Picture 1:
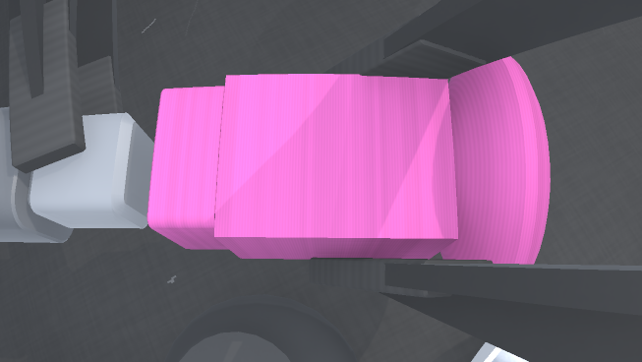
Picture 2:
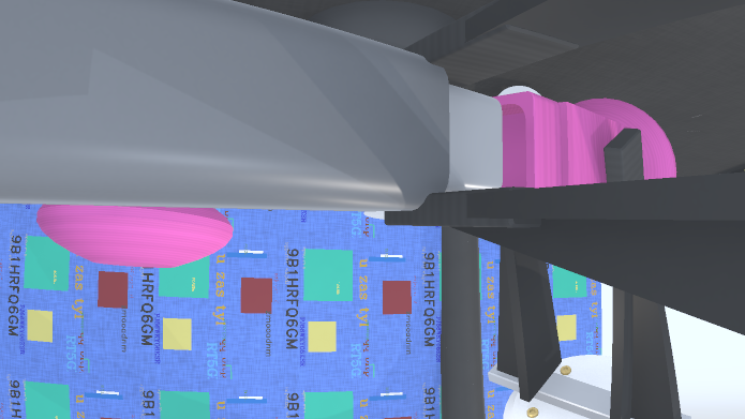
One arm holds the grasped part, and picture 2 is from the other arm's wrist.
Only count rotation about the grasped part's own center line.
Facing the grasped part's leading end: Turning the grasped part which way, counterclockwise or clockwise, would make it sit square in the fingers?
Clockwise
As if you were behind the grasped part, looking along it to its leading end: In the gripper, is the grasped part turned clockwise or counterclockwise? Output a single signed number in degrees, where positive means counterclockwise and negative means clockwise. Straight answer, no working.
-9
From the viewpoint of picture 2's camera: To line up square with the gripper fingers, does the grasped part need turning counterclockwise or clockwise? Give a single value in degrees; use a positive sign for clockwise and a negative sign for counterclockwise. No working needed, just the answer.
9
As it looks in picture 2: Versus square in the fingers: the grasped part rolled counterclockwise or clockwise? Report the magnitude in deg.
Counterclockwise, 9 degrees
